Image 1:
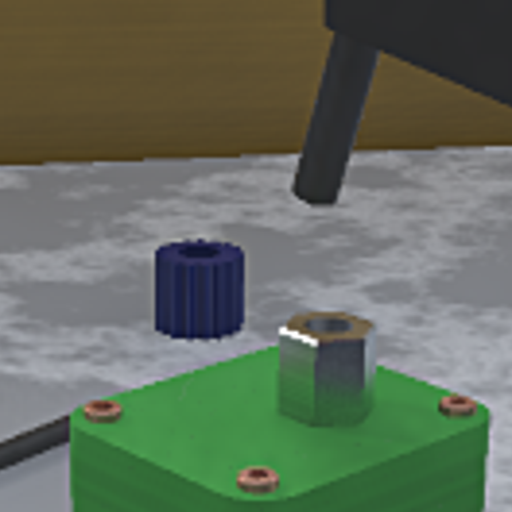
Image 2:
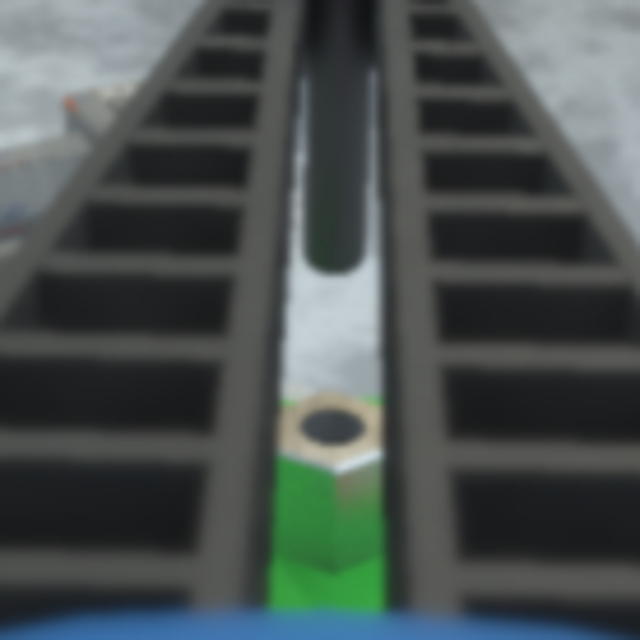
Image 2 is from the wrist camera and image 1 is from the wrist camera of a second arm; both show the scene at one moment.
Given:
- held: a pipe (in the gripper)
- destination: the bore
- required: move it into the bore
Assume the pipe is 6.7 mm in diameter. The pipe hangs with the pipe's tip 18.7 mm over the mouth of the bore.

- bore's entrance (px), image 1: (328, 325)
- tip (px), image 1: (314, 193)
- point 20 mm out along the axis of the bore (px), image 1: (333, 190)
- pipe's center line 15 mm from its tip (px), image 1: (340, 100)
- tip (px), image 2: (334, 252)
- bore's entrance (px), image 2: (332, 427)
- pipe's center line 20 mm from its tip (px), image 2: (337, 112)
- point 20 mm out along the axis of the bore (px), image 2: (336, 259)
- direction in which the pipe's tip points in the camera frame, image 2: [-0.02, 0.78, 0.63]
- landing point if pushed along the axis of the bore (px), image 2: (330, 406)
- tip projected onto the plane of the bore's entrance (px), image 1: (310, 318)
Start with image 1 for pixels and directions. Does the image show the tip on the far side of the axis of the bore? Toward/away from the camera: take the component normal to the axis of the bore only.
yes
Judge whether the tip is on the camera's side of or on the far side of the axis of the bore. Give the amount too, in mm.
2.6 mm to the far side
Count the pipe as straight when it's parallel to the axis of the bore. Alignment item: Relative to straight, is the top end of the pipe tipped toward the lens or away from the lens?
The top end is tipped 14° toward the lens.
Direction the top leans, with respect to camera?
Toward the camera.
